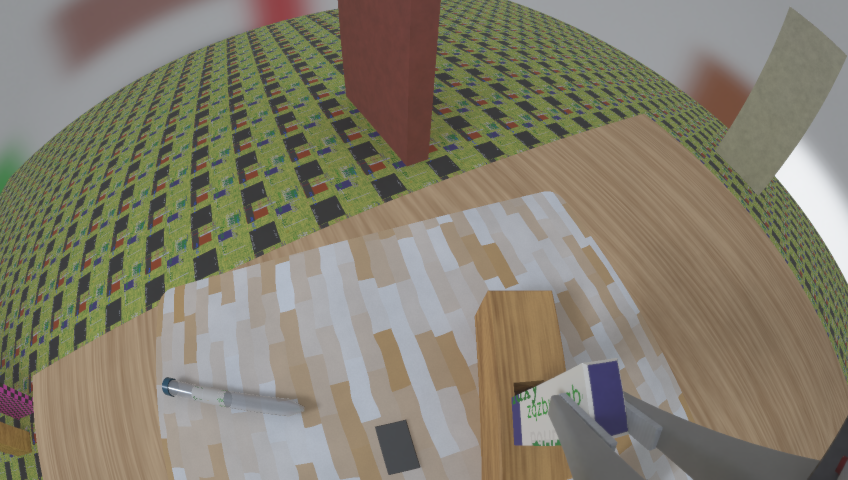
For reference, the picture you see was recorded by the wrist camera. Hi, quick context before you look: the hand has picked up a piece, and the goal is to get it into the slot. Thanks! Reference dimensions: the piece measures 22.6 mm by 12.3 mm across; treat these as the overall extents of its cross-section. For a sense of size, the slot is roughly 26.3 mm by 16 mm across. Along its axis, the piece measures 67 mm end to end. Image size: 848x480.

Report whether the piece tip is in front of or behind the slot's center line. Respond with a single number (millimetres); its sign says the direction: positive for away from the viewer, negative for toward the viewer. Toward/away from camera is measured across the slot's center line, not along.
-5
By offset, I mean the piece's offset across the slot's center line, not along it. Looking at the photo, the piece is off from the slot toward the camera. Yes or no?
Yes
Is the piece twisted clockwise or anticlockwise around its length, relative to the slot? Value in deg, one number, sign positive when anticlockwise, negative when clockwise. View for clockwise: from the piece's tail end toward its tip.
0
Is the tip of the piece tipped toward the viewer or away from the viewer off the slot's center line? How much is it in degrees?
0°
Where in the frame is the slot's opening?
(531, 407)
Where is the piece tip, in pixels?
(525, 420)
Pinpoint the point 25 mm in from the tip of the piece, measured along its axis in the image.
(546, 415)
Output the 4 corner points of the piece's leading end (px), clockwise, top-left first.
(512, 399), (533, 397), (537, 440), (515, 442)
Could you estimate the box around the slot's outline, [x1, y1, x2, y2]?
[513, 379, 549, 436]
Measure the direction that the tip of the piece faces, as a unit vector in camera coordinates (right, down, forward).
[-0.04, 0.58, 0.81]
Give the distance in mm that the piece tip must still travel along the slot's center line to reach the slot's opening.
3 mm
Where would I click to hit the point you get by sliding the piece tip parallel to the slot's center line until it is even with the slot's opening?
(523, 420)
